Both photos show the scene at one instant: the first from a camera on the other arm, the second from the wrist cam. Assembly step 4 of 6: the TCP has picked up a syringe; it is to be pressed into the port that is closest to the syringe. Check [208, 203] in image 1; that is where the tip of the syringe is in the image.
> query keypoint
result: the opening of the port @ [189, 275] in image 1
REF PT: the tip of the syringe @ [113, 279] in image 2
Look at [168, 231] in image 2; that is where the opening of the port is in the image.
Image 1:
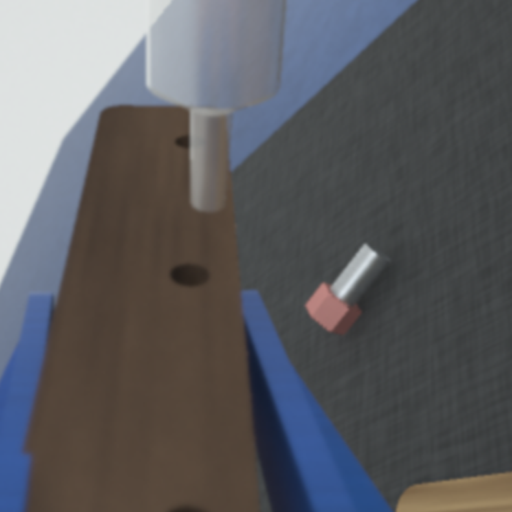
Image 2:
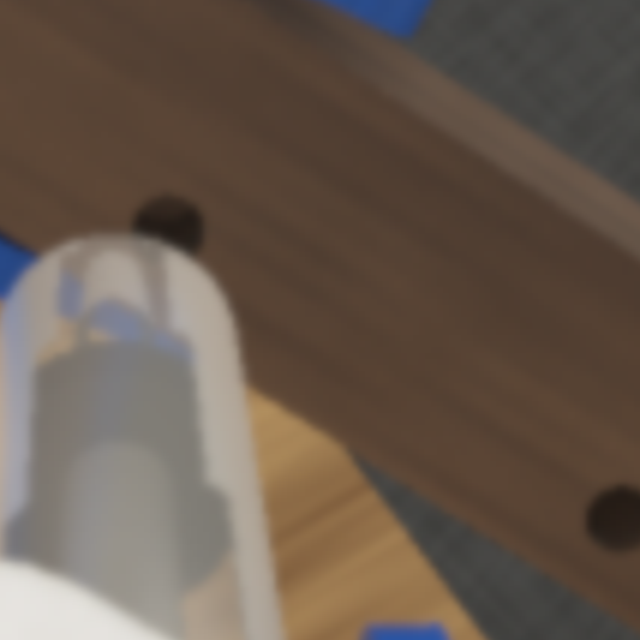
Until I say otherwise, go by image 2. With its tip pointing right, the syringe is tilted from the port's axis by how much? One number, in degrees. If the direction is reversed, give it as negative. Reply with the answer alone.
0.0

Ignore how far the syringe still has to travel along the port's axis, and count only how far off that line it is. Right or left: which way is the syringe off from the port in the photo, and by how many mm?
Left, 3.9 mm

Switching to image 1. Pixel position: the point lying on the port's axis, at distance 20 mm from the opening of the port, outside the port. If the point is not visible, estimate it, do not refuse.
[193, 138]

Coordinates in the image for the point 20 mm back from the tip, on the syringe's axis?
[214, 46]

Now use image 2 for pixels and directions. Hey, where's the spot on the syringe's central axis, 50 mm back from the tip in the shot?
[119, 564]

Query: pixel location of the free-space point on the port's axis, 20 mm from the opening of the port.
[175, 314]

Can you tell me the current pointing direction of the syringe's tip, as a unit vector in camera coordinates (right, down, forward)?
[0.01, -0.27, 0.96]

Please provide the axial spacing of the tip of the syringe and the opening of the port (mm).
12.9 mm

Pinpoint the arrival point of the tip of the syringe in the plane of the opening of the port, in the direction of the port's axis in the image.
[112, 228]

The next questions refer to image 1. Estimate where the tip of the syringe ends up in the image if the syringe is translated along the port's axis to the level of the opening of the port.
[205, 291]

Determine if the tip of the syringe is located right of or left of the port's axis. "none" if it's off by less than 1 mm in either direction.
right

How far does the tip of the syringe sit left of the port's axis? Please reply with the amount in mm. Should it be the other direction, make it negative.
-2.1
